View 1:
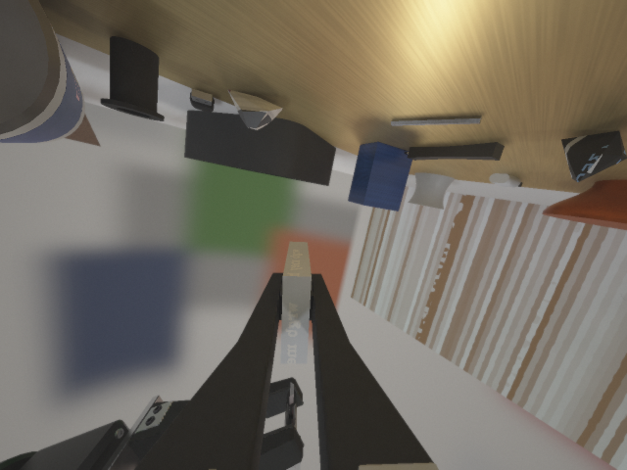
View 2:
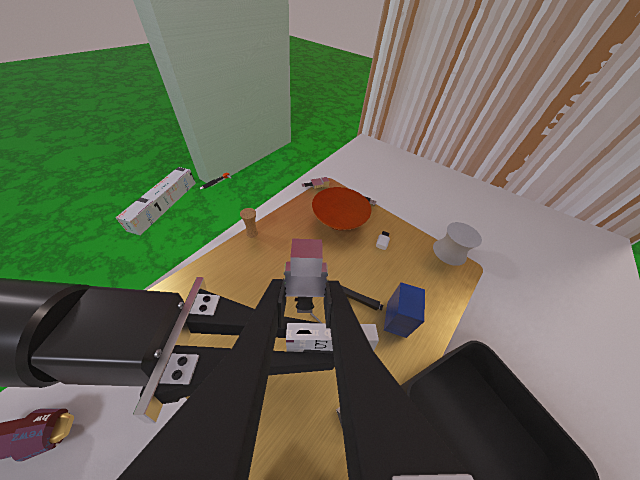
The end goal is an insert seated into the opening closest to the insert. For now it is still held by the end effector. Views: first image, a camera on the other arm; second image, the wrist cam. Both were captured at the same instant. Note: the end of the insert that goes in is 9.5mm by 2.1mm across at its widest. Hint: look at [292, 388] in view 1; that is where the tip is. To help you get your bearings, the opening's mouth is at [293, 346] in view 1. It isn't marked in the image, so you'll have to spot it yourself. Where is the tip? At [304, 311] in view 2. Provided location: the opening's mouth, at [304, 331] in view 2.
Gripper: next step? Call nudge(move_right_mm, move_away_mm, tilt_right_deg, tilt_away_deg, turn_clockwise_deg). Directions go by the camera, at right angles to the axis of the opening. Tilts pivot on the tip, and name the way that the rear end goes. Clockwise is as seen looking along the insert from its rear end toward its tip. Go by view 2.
nudge(0.0, 0.0, 0, 0, 0)
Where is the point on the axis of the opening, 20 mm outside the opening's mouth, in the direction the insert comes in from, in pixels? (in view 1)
[292, 379]
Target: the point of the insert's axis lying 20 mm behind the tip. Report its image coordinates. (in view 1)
[290, 418]
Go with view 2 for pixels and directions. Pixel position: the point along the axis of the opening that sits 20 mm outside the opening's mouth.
[304, 316]
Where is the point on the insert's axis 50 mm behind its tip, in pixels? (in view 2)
[306, 255]
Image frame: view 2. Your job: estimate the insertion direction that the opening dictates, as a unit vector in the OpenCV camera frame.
[-0.07, 0.73, 0.68]
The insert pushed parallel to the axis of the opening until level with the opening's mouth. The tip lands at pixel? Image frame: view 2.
[304, 331]
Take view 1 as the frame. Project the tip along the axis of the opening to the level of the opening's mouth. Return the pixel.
[293, 346]
